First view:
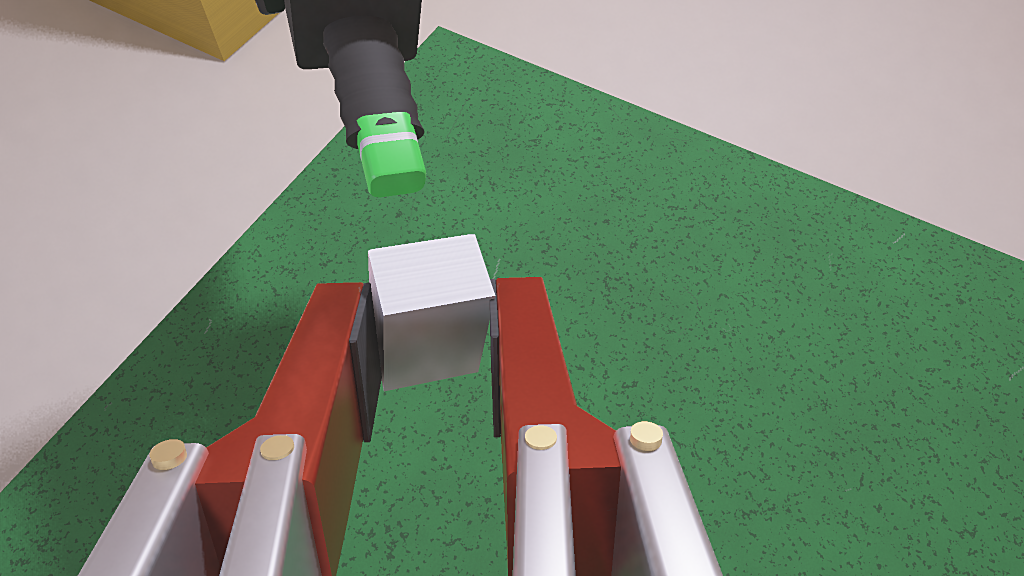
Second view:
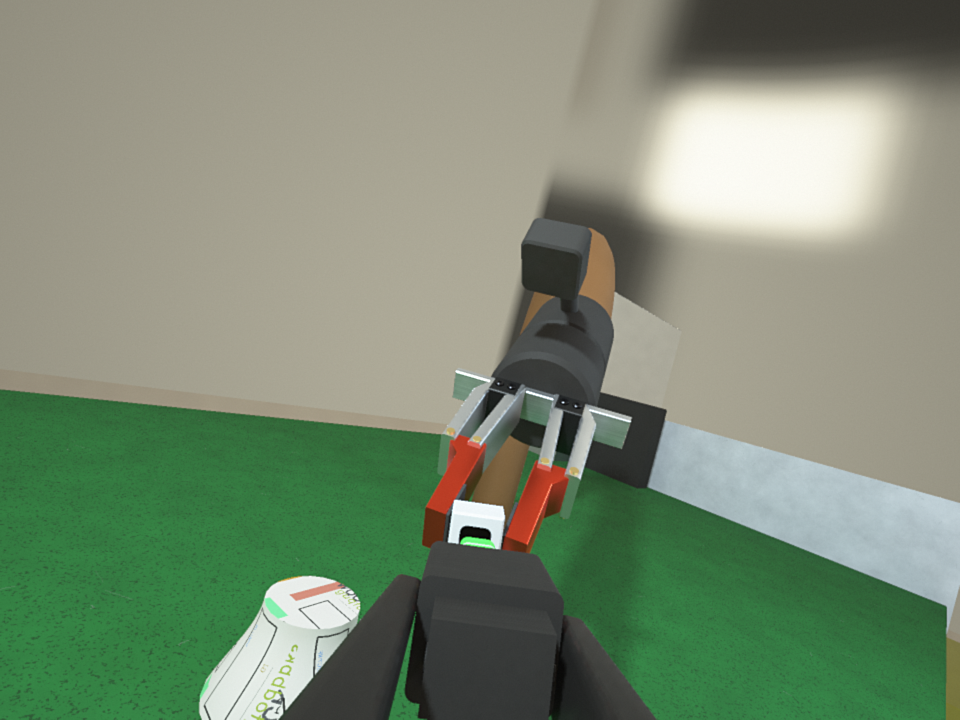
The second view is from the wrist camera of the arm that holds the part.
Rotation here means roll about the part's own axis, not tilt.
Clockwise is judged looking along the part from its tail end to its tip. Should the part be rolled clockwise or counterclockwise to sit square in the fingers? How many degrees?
6° clockwise
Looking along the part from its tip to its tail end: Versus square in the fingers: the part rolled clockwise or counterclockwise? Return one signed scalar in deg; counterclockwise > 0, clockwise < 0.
-6
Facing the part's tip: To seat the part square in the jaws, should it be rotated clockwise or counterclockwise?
counterclockwise
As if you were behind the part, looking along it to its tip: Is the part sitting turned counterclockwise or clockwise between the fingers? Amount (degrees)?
6° counterclockwise
